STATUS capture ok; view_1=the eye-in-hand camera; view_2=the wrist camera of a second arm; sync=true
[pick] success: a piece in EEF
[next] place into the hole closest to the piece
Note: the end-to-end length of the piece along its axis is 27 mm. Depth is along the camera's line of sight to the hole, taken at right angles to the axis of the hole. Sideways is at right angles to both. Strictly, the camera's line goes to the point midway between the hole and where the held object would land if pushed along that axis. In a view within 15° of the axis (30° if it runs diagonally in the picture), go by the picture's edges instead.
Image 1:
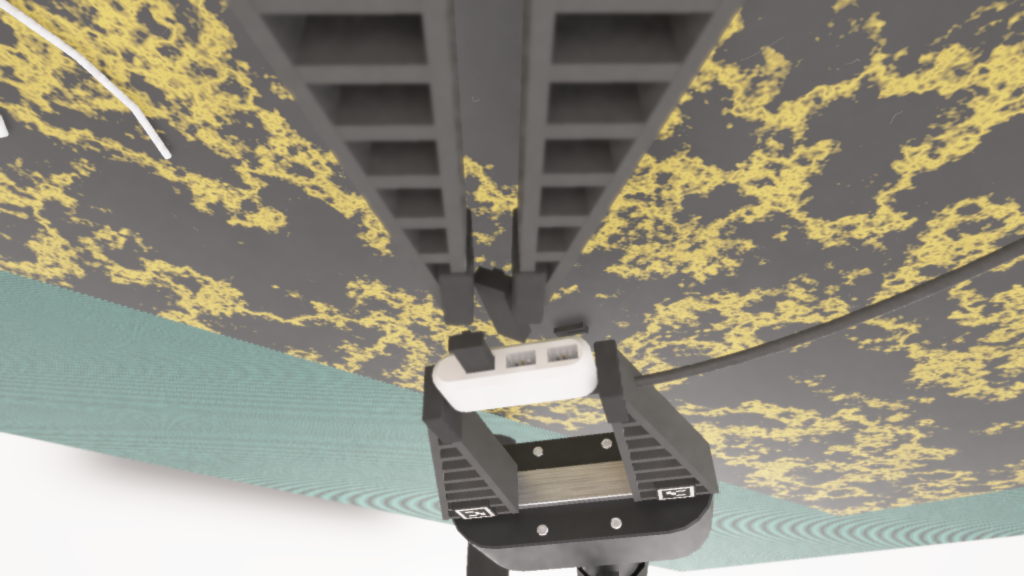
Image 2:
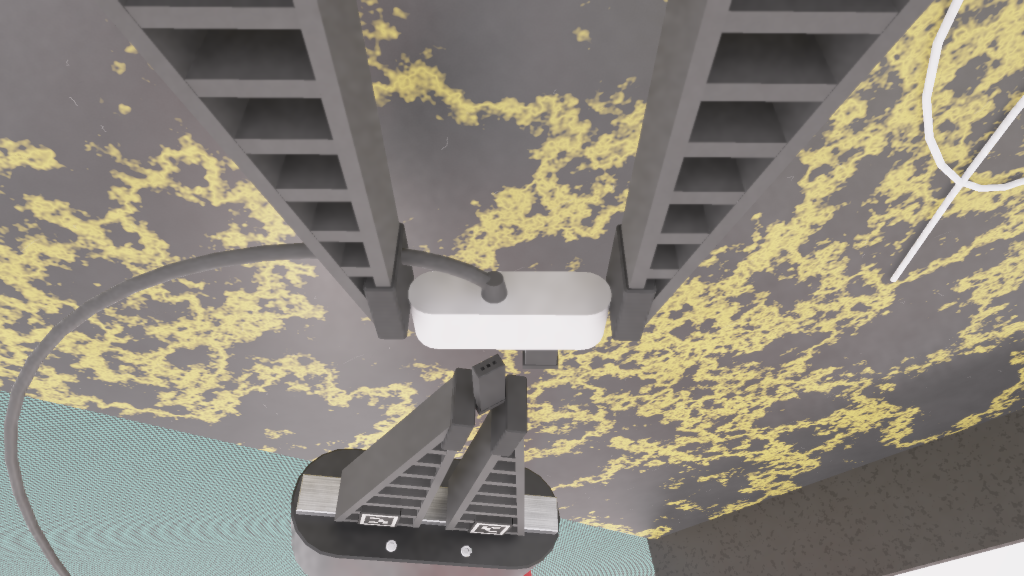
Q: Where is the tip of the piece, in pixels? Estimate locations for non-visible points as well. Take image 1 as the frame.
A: (514, 333)

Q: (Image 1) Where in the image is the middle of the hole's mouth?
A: (520, 359)

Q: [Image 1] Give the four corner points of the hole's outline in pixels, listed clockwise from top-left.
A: (505, 354), (535, 349), (536, 364), (506, 368)

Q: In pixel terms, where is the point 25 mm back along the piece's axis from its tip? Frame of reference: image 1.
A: (492, 282)

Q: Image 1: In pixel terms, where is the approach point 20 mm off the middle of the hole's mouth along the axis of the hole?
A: (504, 327)

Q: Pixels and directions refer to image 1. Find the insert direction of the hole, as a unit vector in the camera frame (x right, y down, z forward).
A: [0.24, 0.54, 0.81]

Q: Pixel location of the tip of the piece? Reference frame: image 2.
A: (488, 365)

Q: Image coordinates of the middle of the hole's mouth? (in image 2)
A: (495, 332)

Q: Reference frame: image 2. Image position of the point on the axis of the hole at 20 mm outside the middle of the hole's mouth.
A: (496, 367)

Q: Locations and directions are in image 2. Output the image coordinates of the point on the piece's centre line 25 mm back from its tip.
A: (489, 400)

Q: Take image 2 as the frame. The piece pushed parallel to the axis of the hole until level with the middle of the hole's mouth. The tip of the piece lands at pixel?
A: (487, 334)

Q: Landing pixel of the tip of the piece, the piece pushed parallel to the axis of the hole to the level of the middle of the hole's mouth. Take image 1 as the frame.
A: (528, 360)

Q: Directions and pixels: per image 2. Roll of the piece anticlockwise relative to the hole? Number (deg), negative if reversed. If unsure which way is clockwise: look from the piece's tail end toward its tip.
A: -31

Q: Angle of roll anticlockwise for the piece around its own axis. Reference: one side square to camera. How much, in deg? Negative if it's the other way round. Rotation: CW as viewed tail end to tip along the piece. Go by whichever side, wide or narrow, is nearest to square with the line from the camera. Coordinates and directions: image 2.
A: -28

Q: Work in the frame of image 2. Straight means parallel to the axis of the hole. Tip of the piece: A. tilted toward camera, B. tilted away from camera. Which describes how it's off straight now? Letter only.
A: A

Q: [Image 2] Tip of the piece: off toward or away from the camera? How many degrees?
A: Toward, 2°

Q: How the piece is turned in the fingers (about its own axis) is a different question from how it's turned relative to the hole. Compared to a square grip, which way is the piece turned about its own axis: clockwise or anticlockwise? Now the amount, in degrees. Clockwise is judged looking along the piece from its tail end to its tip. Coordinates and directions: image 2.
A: clockwise, 31°
